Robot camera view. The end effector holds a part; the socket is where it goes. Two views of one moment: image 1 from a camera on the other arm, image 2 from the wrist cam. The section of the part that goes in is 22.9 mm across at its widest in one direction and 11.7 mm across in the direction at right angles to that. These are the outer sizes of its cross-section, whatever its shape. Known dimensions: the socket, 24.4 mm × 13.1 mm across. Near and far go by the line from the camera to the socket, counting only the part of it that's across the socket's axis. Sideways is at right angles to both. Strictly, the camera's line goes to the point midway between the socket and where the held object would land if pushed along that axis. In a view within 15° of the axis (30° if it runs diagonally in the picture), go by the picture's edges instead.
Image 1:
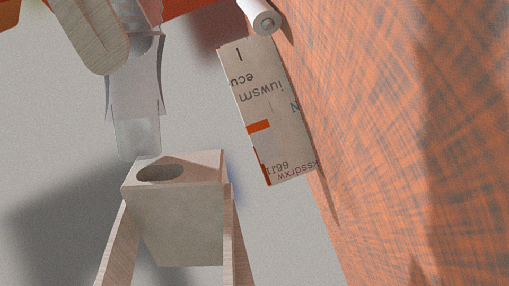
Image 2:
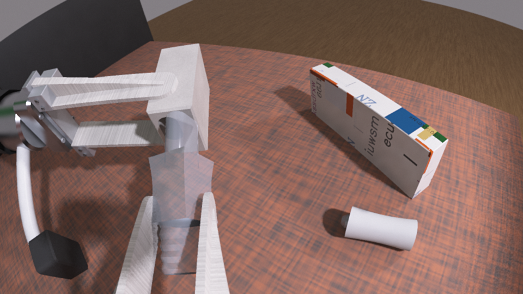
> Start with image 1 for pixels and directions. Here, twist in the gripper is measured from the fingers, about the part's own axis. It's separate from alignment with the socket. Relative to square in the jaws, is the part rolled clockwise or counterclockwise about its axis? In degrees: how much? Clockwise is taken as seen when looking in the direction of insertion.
counterclockwise, 22 deg
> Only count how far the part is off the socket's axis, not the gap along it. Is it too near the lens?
No
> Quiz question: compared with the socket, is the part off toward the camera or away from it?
Away from it
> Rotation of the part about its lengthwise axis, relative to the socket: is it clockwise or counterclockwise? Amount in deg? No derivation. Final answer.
counterclockwise, 22 deg
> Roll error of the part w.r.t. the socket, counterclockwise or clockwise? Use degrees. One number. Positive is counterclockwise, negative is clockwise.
22
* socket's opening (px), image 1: x=159, y=172
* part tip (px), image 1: x=140, y=154
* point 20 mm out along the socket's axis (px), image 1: x=148, y=135
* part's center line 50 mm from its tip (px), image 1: x=132, y=55
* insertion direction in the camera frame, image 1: [0.05, 0.86, 0.51]
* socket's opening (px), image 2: x=170, y=129
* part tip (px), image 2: x=182, y=119
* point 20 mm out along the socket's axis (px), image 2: x=167, y=156
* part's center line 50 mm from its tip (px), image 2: x=183, y=205
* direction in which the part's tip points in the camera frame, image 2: [-0.12, -0.92, 0.37]
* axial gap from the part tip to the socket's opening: 4 mm
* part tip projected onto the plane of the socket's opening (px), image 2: x=182, y=114
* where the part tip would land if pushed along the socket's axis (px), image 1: x=142, y=161
